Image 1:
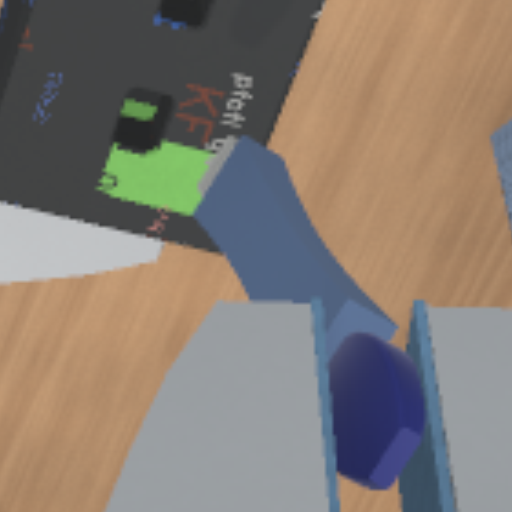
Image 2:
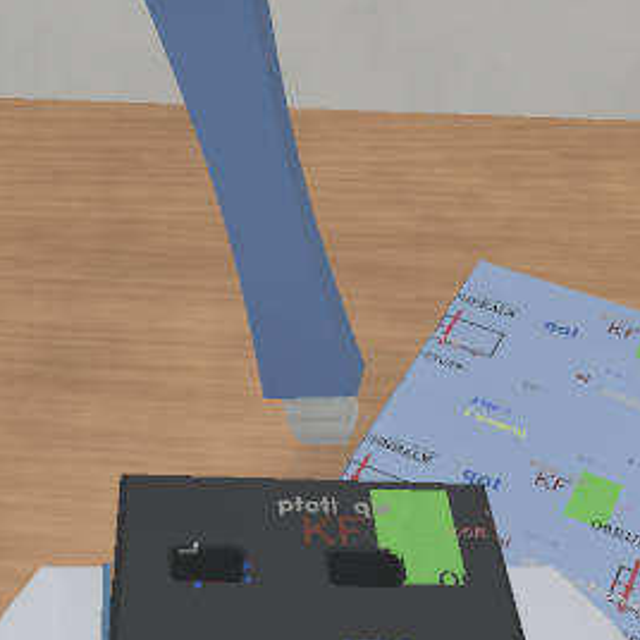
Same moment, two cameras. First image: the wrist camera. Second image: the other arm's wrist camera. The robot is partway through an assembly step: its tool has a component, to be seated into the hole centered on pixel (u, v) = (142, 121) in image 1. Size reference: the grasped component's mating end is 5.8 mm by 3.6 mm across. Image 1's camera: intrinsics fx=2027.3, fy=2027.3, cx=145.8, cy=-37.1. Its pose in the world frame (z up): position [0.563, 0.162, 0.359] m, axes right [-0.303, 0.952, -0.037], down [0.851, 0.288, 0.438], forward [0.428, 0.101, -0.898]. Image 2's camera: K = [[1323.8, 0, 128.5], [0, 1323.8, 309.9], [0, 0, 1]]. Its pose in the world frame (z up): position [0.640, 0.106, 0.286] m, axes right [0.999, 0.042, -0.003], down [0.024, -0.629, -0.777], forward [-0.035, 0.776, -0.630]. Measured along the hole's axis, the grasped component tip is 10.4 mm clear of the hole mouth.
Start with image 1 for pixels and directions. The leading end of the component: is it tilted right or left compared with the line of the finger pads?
Left
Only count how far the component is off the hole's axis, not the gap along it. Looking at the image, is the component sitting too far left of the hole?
No
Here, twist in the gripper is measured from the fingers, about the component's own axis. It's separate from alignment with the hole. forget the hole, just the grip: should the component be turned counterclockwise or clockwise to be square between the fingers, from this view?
counterclockwise
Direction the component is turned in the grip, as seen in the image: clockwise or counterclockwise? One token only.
clockwise
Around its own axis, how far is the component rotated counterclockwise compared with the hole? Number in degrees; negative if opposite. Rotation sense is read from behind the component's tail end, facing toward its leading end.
-16
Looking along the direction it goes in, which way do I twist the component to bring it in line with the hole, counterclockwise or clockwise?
Twist it 16° counterclockwise.
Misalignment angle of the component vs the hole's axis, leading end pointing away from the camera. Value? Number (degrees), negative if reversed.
15
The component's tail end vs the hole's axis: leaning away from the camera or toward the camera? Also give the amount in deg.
Toward, 15 degrees
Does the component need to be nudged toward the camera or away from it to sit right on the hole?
Away from it
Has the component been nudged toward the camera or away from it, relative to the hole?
Toward it
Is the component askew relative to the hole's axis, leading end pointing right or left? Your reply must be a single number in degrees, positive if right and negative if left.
-7
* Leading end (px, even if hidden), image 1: [225, 165]
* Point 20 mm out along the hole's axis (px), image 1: [152, 243]
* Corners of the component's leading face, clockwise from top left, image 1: [225, 139], [249, 152], [225, 191], [201, 177]
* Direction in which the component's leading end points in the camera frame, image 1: [-0.13, -0.20, 0.97]
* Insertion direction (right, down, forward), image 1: [-0.04, -0.46, 0.89]
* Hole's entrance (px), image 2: [365, 566]
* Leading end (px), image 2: [328, 434]
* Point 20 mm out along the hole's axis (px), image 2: [389, 393]
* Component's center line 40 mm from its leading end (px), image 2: [218, 33]
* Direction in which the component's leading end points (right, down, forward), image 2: [0.29, 0.80, 0.53]
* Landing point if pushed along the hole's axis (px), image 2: [319, 518]
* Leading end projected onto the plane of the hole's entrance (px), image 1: [217, 105]
